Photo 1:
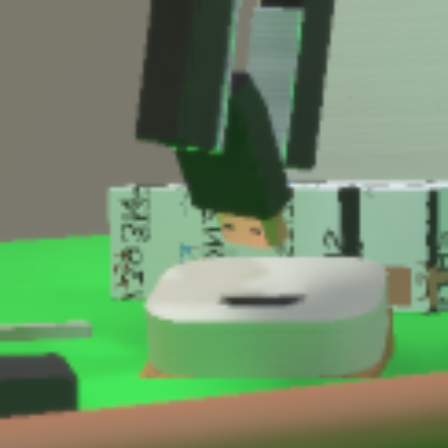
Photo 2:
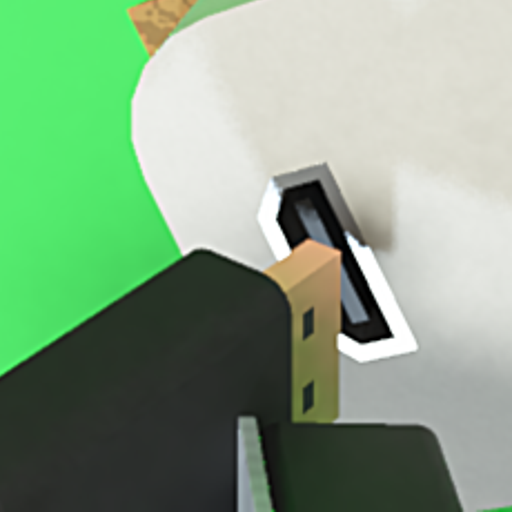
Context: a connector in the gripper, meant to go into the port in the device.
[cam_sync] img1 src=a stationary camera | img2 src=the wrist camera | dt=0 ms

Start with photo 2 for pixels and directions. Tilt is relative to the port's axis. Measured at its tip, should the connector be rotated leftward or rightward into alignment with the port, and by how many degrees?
Leftward, 20°

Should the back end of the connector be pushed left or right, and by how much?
Right, 20°

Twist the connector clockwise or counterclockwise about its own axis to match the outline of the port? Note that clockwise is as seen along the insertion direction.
counterclockwise

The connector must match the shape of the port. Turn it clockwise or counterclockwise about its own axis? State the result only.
counterclockwise

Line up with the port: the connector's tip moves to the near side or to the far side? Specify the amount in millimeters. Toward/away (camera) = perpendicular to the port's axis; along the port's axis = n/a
2.5 mm to the far side

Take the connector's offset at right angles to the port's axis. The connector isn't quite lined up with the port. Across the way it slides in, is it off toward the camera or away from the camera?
toward

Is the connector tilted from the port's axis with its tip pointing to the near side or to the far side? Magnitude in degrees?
9° to the near side

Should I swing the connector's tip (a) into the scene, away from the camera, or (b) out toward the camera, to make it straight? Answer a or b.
a
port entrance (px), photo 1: (261, 301)
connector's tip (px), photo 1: (253, 239)
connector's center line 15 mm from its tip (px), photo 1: (234, 176)
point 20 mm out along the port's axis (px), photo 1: (255, 202)
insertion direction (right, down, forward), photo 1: [0.03, 0.94, 0.33]
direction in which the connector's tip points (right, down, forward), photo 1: [0.20, 0.76, 0.61]
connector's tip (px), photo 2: (315, 323)
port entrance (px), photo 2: (329, 265)
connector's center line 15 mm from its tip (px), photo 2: (190, 417)
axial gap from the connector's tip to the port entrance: 11.9 mm
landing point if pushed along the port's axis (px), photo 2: (348, 246)
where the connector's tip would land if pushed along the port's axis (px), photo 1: (256, 297)
